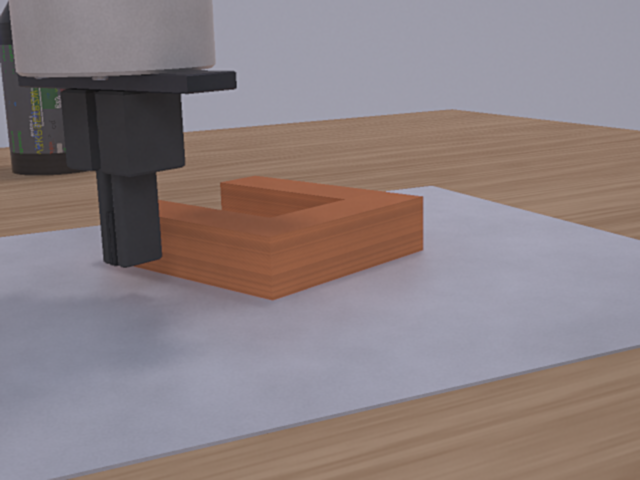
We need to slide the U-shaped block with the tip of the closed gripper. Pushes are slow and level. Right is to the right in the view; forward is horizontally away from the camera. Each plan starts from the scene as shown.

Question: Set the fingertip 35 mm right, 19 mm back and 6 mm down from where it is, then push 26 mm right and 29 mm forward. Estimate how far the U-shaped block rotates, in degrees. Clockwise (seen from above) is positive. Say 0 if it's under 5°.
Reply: -16

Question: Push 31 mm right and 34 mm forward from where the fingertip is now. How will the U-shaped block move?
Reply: It slides along with almost no turn.

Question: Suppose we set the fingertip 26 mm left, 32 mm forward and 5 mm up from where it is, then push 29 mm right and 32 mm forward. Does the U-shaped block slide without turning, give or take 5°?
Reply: No

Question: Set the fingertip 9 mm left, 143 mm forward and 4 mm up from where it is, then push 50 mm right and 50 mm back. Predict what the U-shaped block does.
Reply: It slides, and turns clockwise by about 10° (seen from above).

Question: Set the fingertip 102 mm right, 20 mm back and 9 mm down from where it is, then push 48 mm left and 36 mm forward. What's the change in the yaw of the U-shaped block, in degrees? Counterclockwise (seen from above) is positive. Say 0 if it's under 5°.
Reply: -9

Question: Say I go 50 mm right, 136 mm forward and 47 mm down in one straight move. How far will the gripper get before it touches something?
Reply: About 21 mm
